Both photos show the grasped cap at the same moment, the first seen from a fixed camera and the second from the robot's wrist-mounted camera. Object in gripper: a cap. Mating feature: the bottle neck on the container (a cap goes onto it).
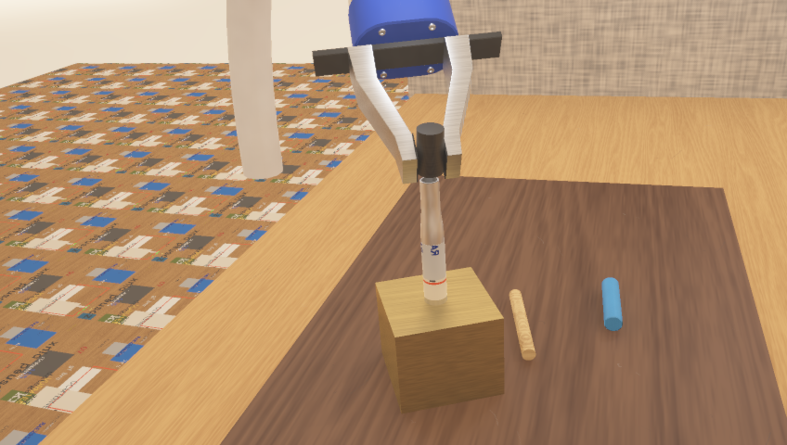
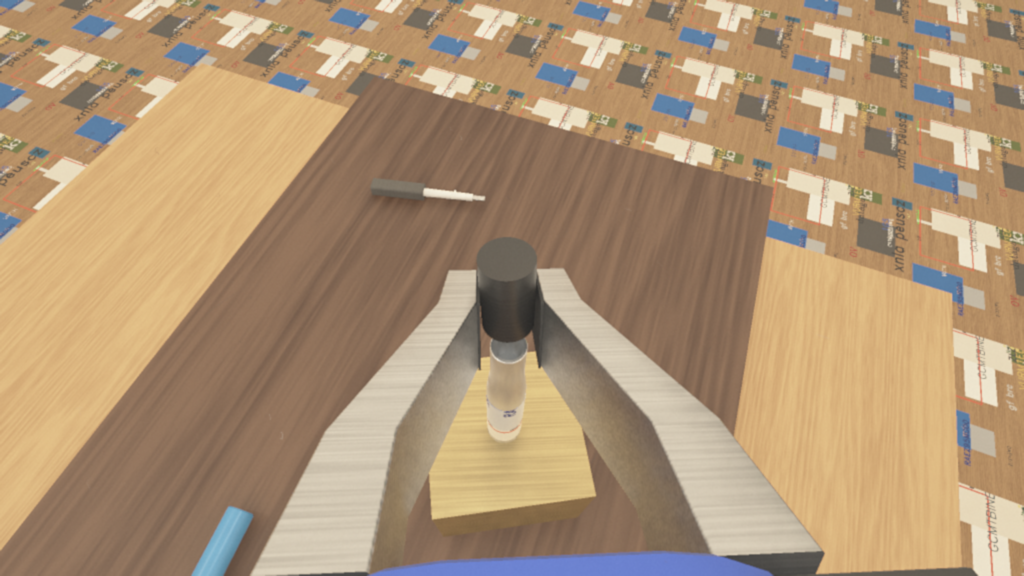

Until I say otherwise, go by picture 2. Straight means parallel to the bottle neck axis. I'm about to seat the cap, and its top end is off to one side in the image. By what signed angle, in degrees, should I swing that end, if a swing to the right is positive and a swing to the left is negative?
2°

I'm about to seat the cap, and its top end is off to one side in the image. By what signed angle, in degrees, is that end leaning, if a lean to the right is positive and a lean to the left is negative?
-2°

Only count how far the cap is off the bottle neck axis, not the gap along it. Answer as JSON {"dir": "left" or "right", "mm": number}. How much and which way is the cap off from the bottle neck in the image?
{"dir": "left", "mm": 0.7}

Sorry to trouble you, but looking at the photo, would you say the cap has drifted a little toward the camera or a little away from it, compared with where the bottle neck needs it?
away

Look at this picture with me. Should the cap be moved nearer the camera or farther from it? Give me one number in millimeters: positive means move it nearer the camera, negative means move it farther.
+5.1 mm

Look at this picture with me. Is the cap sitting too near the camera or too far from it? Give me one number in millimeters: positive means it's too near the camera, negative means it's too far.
-5.1 mm

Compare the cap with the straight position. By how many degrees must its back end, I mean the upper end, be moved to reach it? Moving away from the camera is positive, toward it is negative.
-9°

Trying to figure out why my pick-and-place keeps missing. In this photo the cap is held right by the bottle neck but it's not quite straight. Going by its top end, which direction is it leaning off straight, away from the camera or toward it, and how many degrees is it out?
Away from the camera, 9°
